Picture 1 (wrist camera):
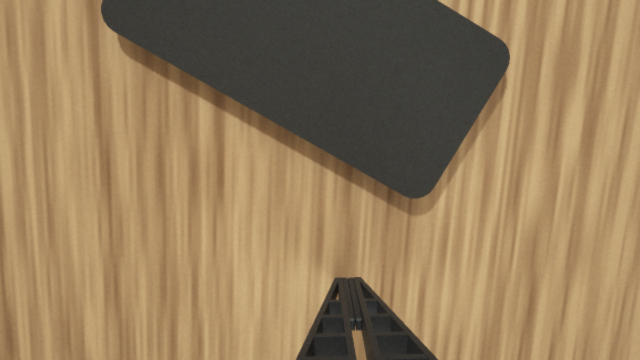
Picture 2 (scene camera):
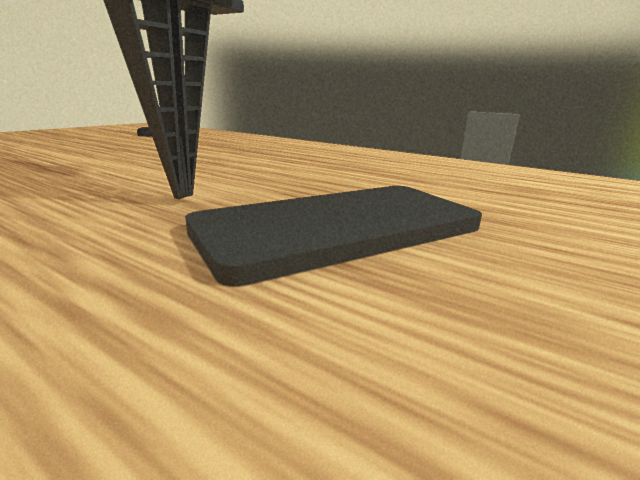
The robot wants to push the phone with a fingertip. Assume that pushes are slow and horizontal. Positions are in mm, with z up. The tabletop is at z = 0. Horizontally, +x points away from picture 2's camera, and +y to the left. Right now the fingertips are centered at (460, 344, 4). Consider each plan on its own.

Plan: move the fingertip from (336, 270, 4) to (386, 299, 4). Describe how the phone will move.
It slides, and turns clockwise by about 15° (seen from above).

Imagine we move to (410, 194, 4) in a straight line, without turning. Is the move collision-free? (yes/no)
no

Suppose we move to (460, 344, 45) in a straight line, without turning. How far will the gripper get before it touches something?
All the way

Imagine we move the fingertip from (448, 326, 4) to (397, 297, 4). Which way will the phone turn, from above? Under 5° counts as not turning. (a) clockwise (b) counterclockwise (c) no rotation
b

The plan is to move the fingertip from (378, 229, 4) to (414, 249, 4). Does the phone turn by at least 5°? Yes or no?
No

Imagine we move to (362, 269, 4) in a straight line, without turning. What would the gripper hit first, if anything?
The phone

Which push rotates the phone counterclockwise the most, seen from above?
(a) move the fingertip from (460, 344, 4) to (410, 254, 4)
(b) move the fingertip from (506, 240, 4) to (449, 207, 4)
(a)

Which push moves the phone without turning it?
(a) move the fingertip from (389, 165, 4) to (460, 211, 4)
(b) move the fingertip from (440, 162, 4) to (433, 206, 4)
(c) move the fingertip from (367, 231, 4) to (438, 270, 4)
(b)

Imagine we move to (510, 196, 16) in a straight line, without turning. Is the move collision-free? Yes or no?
Yes
